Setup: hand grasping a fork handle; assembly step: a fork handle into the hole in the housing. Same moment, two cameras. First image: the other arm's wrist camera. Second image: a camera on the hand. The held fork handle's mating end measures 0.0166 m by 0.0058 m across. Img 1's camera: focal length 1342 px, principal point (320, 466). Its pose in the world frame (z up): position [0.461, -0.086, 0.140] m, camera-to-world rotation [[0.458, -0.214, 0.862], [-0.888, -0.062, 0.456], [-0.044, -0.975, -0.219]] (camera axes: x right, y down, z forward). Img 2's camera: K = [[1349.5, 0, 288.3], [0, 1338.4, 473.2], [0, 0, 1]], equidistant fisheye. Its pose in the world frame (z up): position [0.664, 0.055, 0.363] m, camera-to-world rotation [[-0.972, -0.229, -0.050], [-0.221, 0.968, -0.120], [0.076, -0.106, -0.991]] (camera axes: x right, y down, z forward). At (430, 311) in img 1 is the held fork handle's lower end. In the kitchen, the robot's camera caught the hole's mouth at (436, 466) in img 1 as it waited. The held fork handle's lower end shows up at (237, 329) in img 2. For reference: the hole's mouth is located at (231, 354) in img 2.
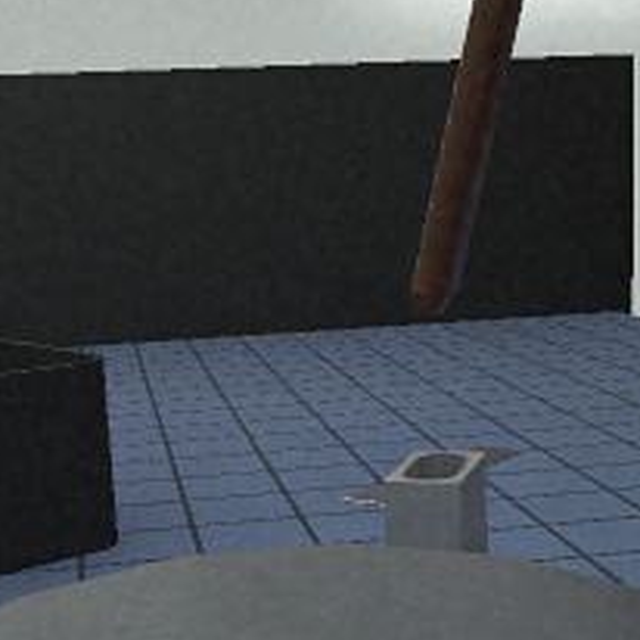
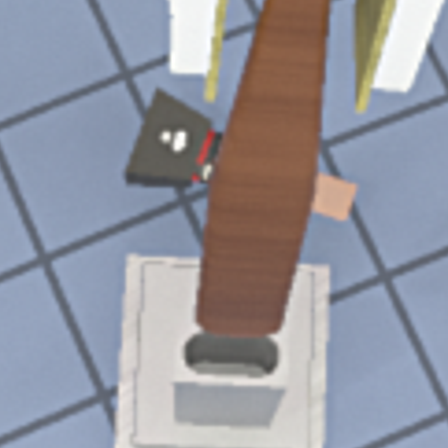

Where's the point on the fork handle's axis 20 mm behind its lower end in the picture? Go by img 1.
(456, 191)

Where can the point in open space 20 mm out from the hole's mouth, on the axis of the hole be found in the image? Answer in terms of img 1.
(433, 349)

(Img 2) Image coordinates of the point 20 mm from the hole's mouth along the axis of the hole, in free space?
(235, 334)

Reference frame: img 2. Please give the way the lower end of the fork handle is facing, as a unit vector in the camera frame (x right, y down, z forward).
[-0.11, 0.35, 0.93]

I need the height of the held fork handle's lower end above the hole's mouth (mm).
26.4 mm

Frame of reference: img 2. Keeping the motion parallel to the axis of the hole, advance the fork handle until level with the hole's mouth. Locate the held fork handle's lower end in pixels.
(232, 356)

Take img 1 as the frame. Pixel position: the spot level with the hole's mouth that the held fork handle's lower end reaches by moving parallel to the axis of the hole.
(434, 466)

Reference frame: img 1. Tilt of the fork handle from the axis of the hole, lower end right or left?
Left

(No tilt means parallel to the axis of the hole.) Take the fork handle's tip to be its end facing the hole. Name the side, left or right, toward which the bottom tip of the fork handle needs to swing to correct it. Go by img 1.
right

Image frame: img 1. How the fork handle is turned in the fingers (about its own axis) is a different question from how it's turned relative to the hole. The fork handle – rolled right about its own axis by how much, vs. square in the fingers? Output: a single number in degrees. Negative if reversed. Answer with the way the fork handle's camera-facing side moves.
0

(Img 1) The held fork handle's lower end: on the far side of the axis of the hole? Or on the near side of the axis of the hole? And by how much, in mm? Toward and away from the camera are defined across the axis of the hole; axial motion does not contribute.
0.0 mm

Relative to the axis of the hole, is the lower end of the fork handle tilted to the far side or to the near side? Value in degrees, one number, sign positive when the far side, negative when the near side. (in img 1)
5

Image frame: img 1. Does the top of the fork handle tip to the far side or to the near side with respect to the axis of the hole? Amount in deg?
Near side, 5°

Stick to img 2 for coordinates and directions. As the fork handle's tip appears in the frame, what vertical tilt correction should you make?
Tip tilted up

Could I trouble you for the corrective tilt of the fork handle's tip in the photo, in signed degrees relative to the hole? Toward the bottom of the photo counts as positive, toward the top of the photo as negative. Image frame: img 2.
-14°
